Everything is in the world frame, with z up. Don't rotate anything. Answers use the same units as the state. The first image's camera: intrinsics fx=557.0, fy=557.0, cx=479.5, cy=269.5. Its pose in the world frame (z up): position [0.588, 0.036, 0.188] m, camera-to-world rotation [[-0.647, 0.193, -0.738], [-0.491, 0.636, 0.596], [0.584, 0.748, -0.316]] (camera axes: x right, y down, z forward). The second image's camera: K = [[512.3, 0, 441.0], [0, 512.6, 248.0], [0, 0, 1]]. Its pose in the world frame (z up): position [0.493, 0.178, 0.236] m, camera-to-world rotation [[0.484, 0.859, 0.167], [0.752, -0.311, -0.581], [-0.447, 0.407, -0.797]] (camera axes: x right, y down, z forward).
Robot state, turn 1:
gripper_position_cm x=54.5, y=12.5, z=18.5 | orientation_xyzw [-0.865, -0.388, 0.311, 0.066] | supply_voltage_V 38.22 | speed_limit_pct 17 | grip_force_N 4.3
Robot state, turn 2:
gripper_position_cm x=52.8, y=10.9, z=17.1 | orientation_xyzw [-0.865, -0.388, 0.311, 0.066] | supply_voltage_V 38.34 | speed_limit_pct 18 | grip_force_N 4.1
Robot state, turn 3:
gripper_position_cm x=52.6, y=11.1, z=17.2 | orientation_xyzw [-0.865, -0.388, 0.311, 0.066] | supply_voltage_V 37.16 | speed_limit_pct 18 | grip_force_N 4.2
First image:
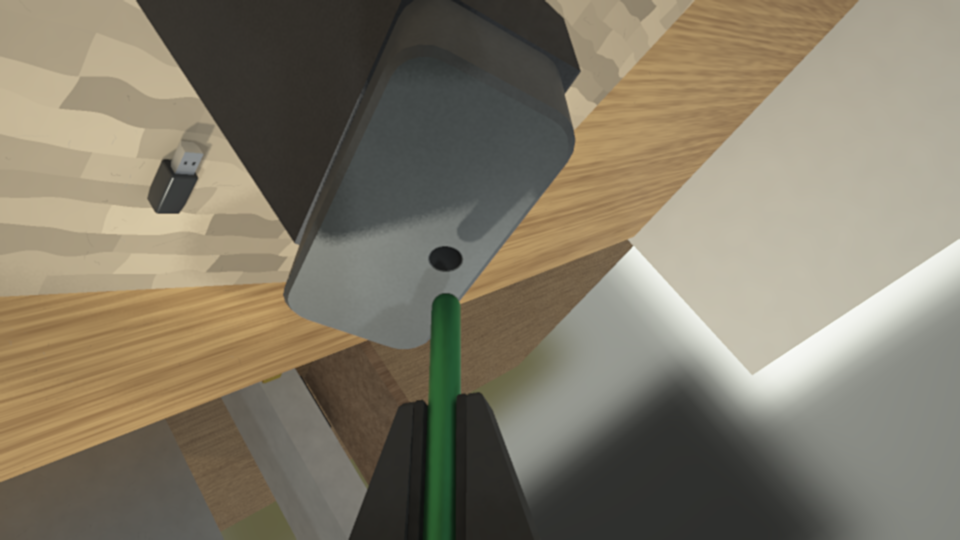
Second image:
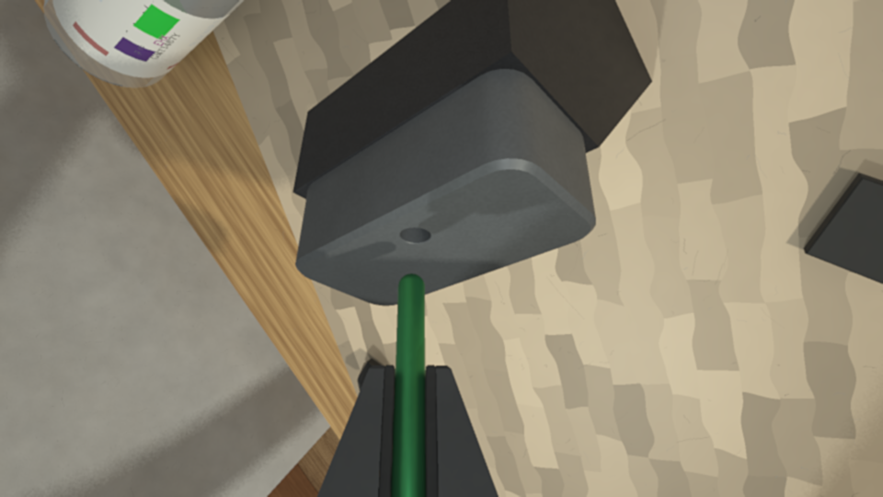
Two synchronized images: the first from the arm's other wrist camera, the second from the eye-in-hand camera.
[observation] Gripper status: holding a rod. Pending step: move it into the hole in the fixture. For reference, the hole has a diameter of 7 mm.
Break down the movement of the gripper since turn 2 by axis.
x=-0.2, y=0.2, z=0.1
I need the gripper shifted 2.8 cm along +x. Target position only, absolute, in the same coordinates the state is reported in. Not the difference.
x=55.4, y=11.1, z=17.2
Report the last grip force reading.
4.2 N
